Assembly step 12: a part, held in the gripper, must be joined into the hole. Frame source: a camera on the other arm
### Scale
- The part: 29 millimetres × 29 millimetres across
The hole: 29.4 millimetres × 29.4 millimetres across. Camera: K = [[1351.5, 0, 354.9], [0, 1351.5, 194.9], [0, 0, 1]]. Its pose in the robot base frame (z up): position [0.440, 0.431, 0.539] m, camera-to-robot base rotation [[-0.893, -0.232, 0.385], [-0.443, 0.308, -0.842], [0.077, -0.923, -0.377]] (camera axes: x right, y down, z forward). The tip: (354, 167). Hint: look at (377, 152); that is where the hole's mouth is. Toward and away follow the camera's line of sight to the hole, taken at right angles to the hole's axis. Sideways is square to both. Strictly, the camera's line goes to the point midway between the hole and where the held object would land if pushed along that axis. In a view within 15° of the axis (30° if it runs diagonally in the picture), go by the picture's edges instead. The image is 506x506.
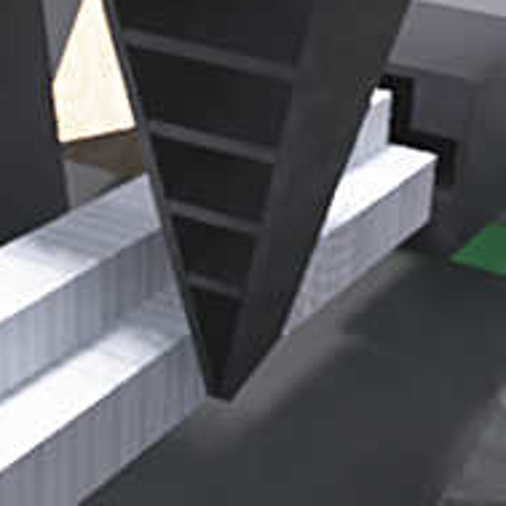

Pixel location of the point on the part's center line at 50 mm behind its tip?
(193, 272)
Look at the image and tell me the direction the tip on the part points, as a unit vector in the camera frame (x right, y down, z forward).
[0.45, -0.31, 0.84]
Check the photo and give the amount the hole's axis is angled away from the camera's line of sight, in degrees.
31 deg
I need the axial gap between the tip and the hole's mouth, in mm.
8.7 mm
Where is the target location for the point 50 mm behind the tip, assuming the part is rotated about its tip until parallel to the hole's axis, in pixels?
(194, 272)
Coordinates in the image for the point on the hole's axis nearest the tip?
(354, 167)
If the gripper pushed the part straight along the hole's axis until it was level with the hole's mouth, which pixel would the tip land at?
(377, 152)
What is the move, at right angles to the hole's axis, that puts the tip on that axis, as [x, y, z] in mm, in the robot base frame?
[0.0, 0.0, 0.0]
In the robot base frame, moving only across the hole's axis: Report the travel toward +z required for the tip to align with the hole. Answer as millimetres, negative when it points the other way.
0.0
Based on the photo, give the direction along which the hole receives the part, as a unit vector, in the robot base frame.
[0.00, -1.00, 0.00]
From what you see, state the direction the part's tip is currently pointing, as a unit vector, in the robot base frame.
[0.00, -1.00, 0.00]
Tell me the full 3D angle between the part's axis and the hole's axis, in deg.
0 deg
